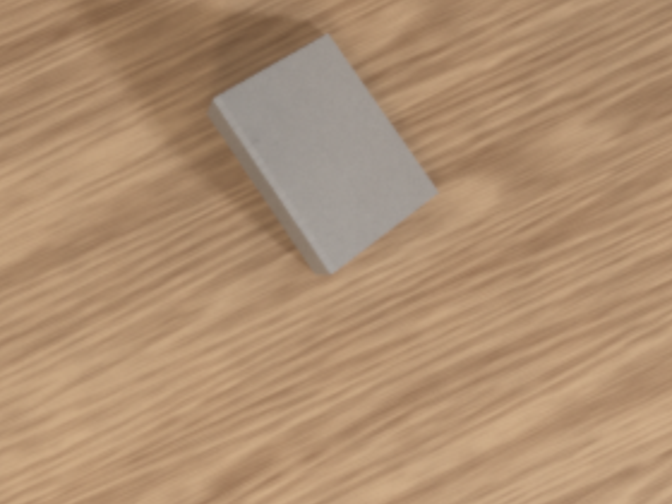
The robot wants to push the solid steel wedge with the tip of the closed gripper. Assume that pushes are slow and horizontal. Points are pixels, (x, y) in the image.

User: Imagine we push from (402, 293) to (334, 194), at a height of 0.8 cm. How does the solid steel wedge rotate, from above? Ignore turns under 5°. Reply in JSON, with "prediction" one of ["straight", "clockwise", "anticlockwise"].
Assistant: {"prediction": "straight"}
